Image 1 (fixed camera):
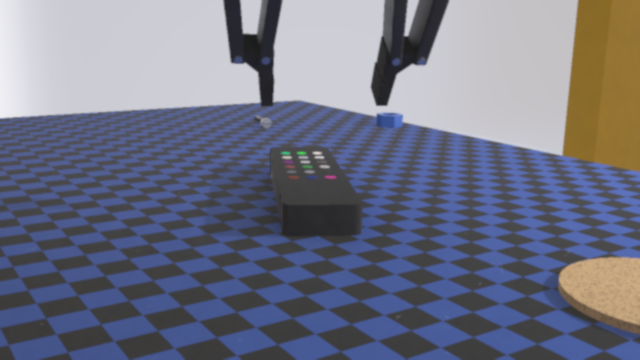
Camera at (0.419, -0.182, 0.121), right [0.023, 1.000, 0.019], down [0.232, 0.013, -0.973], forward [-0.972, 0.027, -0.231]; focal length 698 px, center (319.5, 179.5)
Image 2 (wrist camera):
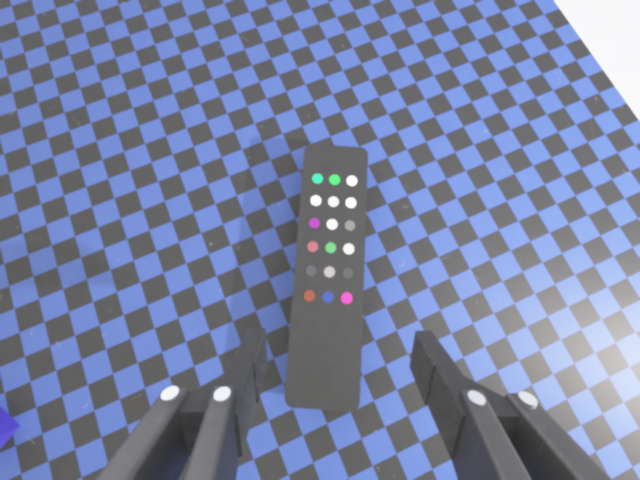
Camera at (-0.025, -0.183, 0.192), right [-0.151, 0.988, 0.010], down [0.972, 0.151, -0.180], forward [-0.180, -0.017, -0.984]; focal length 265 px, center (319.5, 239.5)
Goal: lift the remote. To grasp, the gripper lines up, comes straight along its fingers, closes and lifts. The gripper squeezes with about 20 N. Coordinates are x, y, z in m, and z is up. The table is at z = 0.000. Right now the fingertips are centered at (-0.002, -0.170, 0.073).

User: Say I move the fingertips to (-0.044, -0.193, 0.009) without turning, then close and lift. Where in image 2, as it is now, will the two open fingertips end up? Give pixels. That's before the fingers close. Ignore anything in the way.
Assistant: (261, 257) and (351, 259)

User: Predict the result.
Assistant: A finger hits the remote on the way in.

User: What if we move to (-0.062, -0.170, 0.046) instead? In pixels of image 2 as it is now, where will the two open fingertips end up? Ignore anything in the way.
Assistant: (295, 226) and (404, 228)

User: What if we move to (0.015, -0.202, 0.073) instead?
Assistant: (182, 375) and (331, 378)

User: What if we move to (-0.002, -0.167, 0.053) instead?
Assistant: (278, 338) and (402, 340)

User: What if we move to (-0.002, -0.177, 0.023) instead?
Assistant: (269, 325) and (370, 327)

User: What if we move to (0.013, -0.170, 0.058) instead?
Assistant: (266, 372) and (397, 374)

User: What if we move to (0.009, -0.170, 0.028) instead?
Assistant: (277, 349) and (383, 351)

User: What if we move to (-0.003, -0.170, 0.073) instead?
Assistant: (267, 344) and (412, 346)

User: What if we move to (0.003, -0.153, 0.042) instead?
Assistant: (306, 348) and (421, 349)
